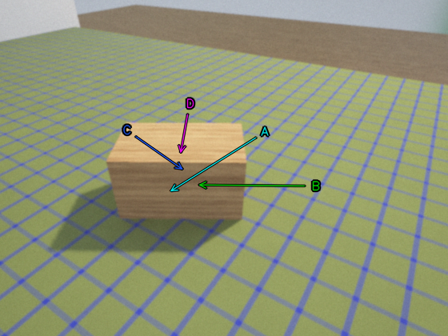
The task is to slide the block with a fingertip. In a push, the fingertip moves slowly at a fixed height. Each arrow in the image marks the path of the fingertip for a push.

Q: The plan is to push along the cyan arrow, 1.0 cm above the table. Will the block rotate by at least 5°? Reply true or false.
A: true
